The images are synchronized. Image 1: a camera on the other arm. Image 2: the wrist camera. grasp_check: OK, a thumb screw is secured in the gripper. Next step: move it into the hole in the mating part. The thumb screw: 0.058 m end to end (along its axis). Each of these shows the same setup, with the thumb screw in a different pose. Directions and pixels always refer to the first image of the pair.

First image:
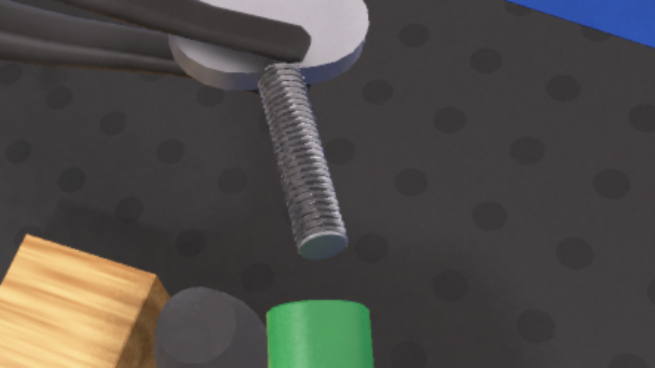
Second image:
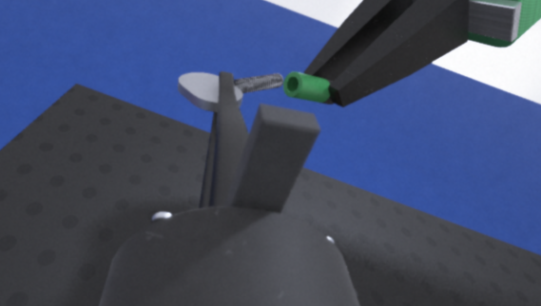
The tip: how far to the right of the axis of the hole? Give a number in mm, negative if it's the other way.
+1
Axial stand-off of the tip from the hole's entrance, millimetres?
10 mm

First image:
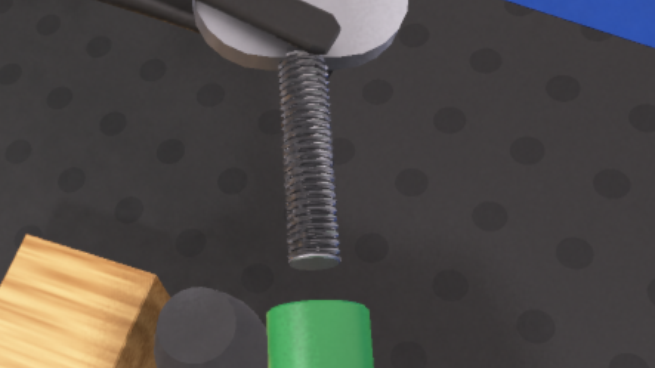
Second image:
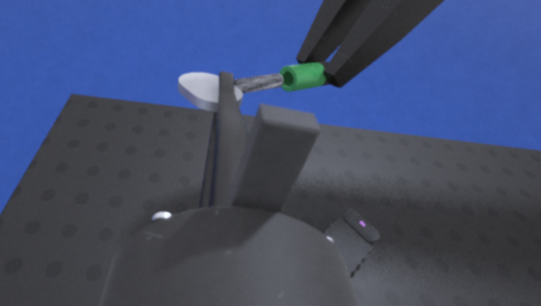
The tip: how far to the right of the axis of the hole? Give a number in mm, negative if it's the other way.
0
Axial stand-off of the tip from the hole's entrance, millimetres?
7 mm

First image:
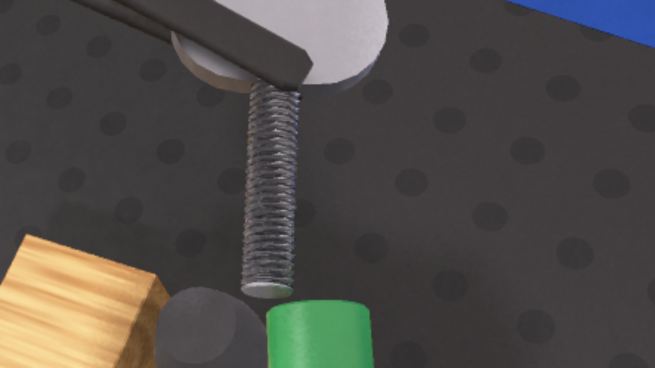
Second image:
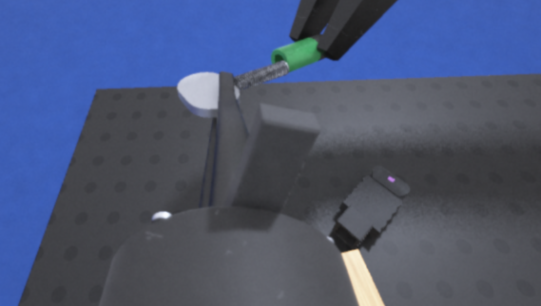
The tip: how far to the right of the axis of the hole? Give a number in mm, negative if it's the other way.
-7
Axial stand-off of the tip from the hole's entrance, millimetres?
3 mm

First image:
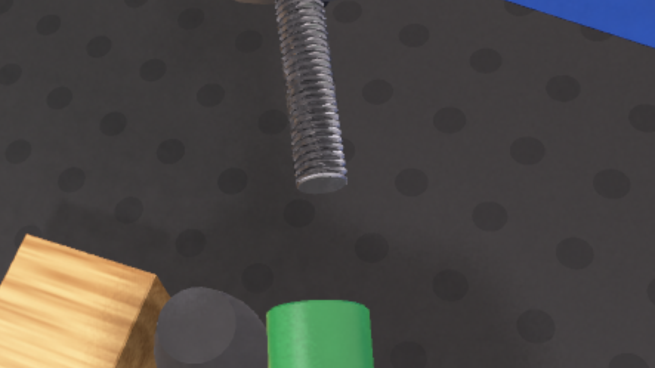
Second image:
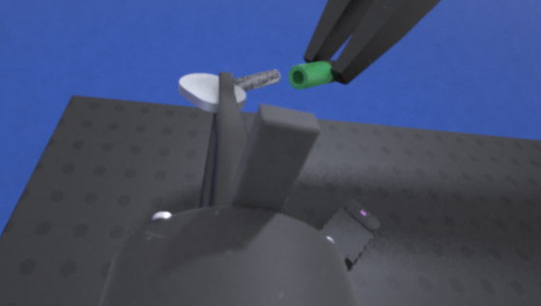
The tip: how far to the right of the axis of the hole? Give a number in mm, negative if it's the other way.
+2
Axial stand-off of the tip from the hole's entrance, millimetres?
19 mm

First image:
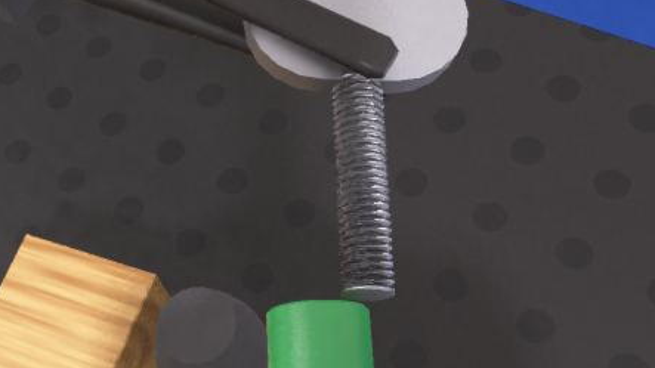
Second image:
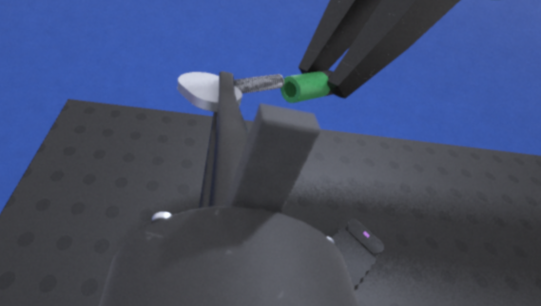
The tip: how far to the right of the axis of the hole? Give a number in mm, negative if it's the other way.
+7
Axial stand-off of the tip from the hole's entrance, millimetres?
2 mm

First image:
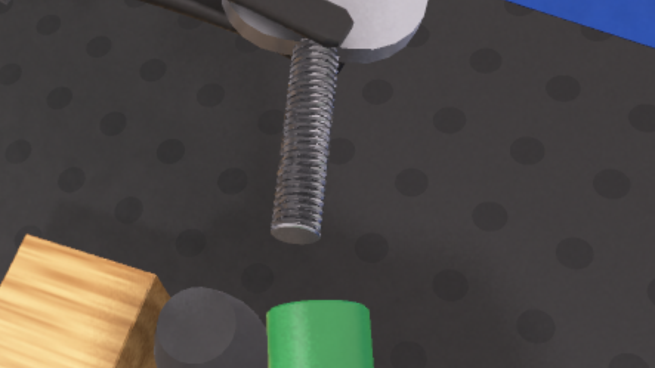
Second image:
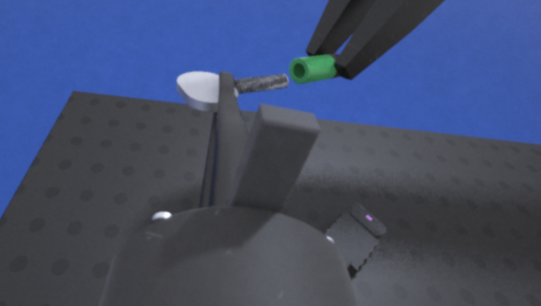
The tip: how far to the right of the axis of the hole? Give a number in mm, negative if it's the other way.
-3
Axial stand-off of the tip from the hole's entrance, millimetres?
13 mm
